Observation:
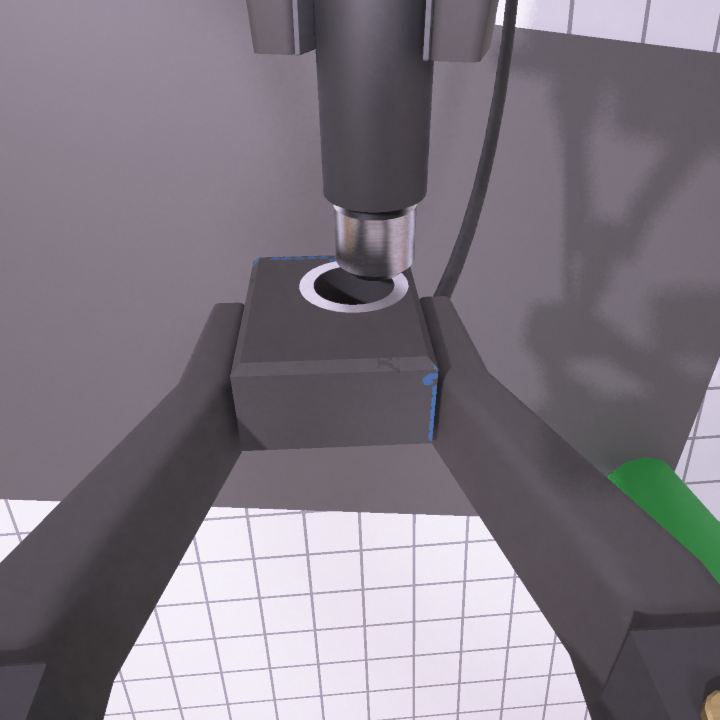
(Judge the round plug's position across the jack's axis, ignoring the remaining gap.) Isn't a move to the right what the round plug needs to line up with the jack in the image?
No

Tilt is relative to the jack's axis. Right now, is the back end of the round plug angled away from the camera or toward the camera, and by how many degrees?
Toward the camera, 2 degrees

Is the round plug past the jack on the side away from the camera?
Yes

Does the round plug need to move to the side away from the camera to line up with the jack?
No
